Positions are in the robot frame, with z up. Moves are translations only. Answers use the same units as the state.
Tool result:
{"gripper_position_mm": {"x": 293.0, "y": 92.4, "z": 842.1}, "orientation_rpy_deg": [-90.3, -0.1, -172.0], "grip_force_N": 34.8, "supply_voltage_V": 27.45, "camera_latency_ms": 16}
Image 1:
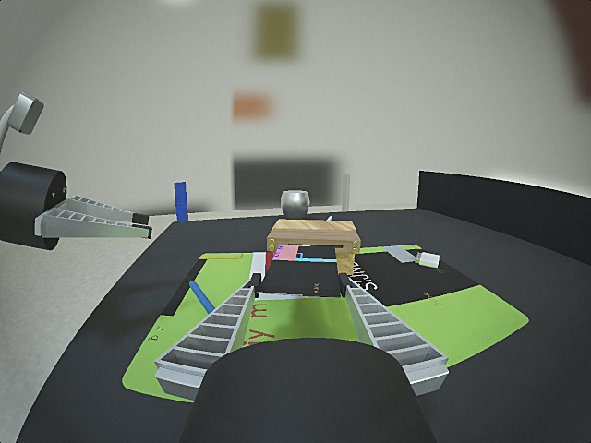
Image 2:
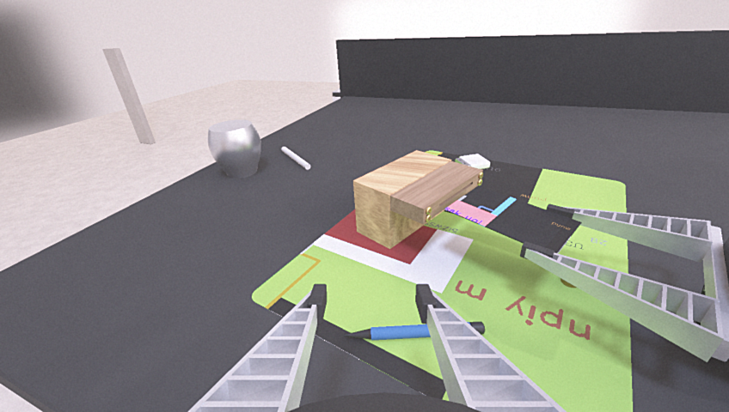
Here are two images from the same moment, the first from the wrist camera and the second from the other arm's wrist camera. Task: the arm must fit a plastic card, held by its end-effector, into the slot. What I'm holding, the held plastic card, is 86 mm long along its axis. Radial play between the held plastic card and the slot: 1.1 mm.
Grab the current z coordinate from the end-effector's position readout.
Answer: 842.1
